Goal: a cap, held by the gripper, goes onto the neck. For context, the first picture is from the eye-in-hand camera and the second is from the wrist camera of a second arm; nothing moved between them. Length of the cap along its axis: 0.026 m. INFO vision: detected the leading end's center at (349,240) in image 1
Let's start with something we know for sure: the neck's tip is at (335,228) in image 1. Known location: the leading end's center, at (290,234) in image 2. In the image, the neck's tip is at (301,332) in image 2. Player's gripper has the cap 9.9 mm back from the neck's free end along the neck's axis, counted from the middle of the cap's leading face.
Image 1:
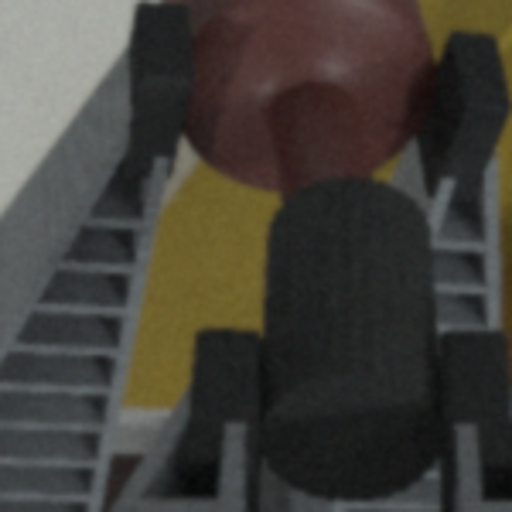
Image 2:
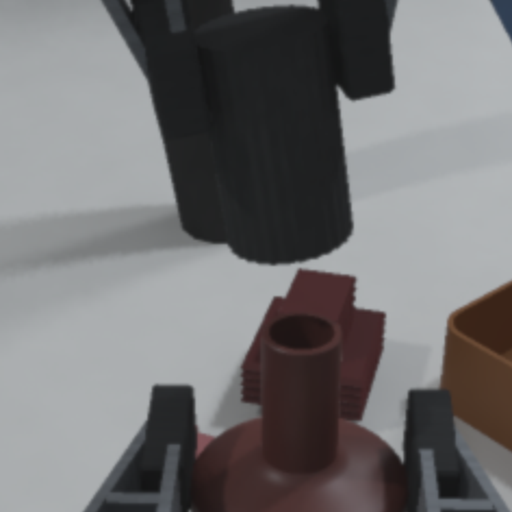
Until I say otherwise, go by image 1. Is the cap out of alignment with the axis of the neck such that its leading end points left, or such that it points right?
Right
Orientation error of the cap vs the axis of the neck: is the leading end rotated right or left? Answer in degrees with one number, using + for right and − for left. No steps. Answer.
7.6
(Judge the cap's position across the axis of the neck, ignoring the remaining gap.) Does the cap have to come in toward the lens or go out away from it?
out
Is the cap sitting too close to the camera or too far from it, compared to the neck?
Too close
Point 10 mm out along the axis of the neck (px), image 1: (349,295)
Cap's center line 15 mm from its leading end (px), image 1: (350,347)
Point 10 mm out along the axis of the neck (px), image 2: (302,261)
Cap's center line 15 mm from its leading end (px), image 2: (273,122)
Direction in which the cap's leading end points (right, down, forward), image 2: [0.14, 0.84, 0.53]
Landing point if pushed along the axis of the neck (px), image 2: (289,302)
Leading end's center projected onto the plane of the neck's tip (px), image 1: (334,174)
